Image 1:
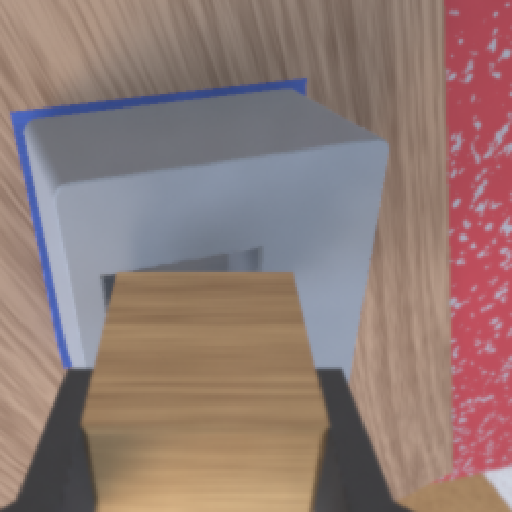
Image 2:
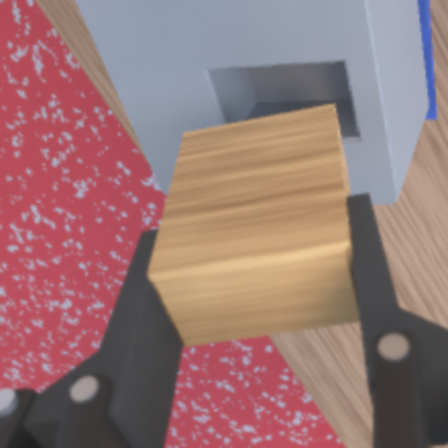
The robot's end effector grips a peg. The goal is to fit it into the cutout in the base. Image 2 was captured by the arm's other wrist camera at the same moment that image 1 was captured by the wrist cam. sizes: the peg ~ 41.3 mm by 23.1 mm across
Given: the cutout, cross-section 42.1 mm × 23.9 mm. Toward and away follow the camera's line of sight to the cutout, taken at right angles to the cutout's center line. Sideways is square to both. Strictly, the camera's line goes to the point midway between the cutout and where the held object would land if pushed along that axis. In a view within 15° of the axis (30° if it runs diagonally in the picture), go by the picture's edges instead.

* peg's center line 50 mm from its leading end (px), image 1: (204, 453)
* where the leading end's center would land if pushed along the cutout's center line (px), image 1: (185, 284)
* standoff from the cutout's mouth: 15.0 mm
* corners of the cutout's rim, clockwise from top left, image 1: (104, 278), (259, 249), (256, 325), (115, 356)
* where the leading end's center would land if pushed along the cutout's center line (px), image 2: (286, 122)
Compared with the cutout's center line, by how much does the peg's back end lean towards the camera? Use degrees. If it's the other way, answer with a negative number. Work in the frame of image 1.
10
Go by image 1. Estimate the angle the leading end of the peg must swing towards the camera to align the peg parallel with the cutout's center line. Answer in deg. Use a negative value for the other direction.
10
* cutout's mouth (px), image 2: (281, 105)
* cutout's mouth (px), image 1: (186, 303)
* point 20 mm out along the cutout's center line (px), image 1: (212, 343)
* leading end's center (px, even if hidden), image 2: (268, 151)
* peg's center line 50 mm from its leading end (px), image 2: (261, 280)
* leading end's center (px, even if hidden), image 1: (204, 312)
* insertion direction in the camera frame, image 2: [0.33, -0.64, 0.69]
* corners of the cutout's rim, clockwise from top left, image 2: (206, 71), (342, 63), (358, 139), (230, 140)
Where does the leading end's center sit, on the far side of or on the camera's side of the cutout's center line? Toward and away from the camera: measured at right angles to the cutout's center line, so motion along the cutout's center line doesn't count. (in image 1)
camera's side
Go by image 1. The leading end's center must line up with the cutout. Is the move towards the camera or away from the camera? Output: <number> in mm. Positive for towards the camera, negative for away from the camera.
-5.2
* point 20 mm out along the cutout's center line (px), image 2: (255, 144)
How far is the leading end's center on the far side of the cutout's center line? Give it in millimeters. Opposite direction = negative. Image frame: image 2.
4.3
